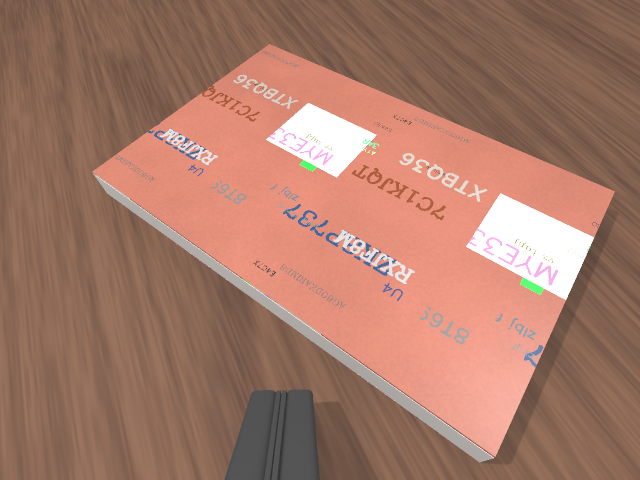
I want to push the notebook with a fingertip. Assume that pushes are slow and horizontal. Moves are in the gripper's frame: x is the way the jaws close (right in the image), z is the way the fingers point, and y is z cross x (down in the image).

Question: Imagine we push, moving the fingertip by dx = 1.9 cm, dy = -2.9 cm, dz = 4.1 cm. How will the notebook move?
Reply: It slides, and turns counterclockwise by about 10° (seen from above).

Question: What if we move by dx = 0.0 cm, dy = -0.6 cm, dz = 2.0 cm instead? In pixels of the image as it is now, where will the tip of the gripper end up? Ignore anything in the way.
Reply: [287, 336]
